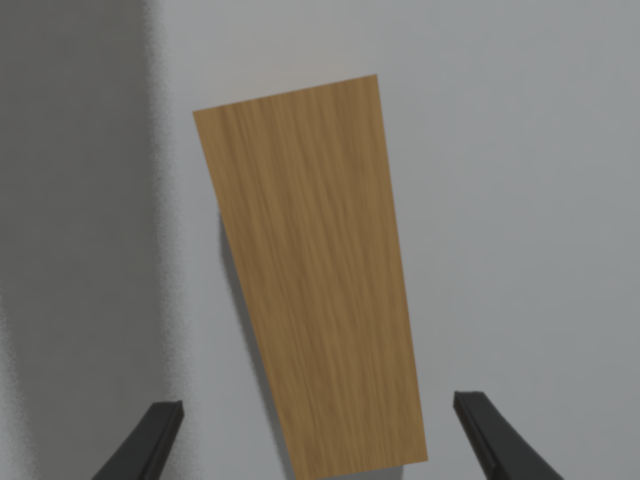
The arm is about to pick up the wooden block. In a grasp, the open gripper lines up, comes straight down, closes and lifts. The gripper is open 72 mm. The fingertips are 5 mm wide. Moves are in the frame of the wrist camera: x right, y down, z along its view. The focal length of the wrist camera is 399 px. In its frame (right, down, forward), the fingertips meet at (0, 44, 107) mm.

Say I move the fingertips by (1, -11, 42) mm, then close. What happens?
The fingers miss it, and close on air.

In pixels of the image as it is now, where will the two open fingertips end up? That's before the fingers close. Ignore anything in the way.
(226, 329) and (419, 323)

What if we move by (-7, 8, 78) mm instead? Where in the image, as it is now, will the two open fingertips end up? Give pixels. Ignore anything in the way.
(225, 354) and (381, 349)

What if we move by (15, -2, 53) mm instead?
(267, 345) and (446, 340)
